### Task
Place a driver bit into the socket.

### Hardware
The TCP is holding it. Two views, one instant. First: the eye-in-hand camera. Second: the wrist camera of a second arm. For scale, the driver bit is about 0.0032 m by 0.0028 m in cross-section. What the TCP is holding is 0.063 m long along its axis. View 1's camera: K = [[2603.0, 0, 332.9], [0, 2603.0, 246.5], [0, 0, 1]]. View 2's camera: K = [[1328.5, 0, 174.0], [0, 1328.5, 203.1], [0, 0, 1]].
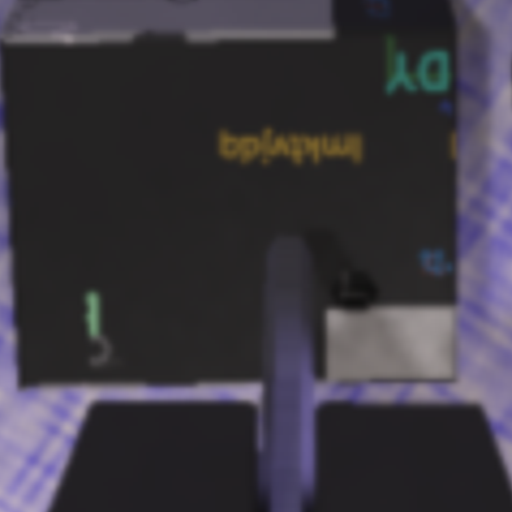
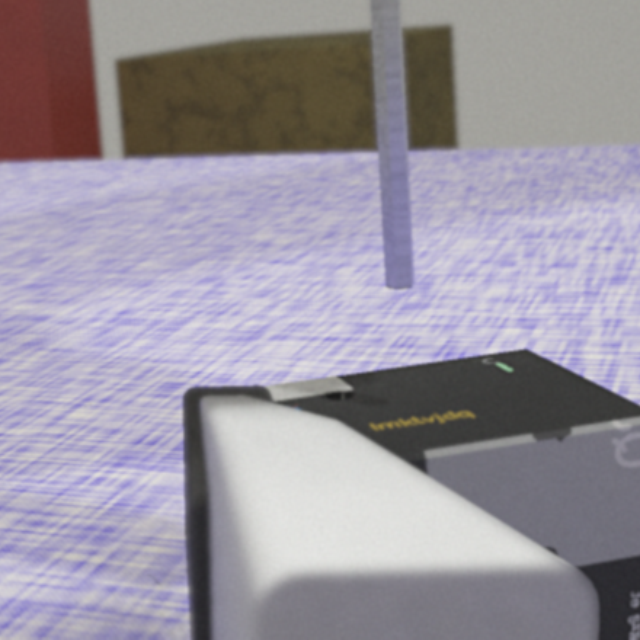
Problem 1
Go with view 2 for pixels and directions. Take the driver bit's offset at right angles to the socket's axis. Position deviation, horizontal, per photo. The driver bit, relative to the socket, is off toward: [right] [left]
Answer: Right
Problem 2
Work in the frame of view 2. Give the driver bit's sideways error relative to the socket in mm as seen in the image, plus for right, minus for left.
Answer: +7.2 mm
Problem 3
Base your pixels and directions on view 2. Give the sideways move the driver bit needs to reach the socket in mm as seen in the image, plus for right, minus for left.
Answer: -7.2 mm
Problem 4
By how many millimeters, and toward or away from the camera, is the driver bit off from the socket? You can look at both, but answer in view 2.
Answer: 5.3 mm toward the camera.
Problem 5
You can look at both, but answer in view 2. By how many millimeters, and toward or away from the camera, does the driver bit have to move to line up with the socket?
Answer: 5.3 mm away from the camera.
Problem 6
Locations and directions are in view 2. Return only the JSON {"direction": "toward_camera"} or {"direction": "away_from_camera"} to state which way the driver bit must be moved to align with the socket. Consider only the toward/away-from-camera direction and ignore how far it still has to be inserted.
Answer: {"direction": "away_from_camera"}
